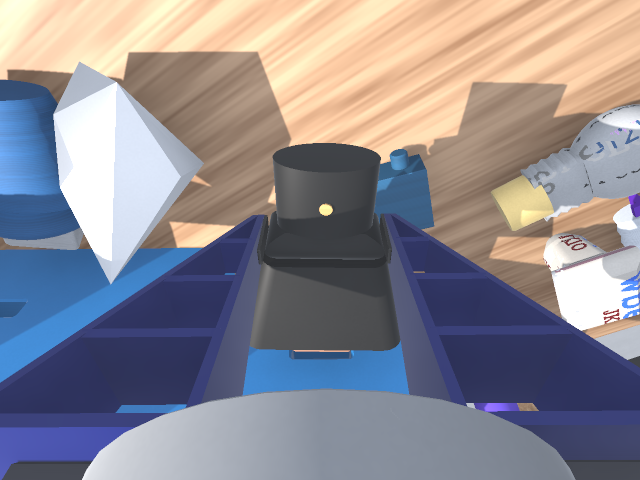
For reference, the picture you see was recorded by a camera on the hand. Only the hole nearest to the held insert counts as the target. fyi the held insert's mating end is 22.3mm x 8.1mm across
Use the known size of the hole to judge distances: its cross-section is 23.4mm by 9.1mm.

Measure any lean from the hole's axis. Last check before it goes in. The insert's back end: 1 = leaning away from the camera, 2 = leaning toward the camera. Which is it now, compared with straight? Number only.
2
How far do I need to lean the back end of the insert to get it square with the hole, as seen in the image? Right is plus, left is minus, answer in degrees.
-2°
